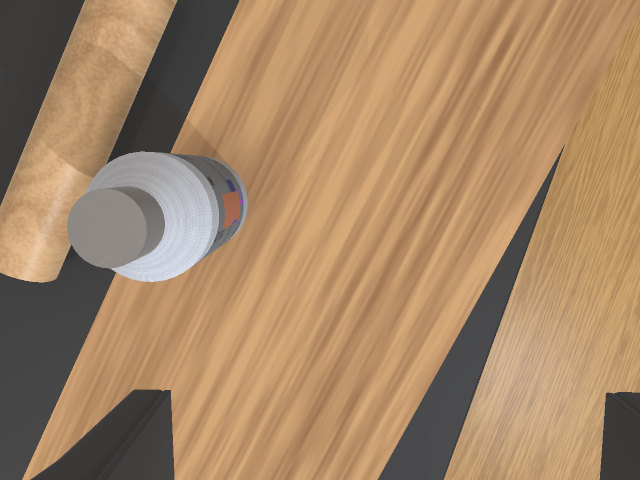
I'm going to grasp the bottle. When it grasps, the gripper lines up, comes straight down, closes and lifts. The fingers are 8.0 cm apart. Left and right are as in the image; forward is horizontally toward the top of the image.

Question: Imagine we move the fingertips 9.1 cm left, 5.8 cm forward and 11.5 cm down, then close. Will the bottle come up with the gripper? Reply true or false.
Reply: false

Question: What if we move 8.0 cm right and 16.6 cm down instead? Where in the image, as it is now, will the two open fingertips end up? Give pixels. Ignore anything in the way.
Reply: (432, 274) and (596, 274)
